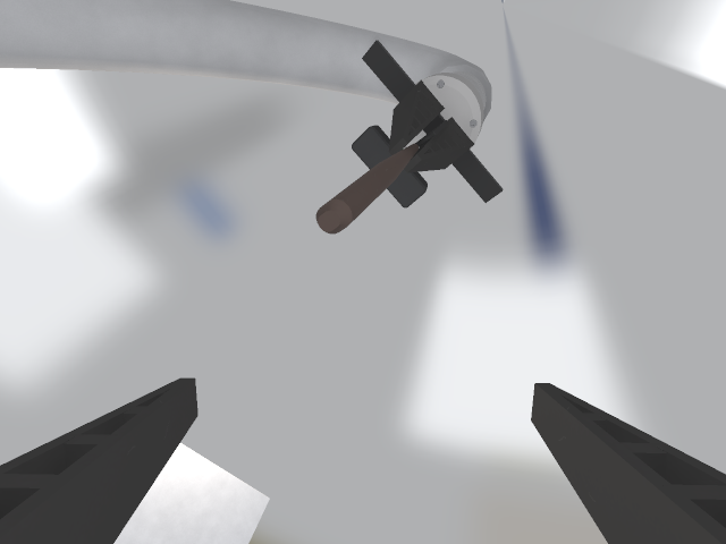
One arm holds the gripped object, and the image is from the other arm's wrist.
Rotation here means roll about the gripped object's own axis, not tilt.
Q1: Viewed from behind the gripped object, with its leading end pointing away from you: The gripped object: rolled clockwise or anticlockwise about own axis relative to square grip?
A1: anticlockwise
